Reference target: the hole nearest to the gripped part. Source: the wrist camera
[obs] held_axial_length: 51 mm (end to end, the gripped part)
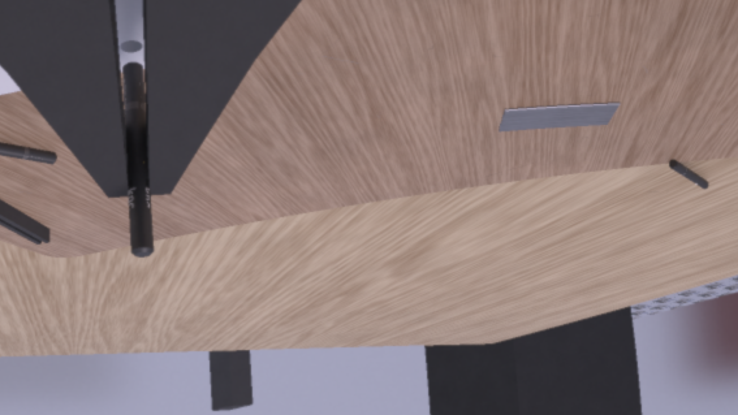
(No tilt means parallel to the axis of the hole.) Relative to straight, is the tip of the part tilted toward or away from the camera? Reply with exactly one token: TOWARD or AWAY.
AWAY
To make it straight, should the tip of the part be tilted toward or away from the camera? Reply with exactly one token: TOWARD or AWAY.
TOWARD
